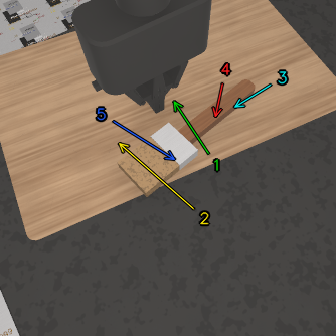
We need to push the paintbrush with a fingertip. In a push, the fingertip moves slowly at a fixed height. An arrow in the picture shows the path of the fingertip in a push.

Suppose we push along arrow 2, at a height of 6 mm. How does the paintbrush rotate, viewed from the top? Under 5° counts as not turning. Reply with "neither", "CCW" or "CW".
CW
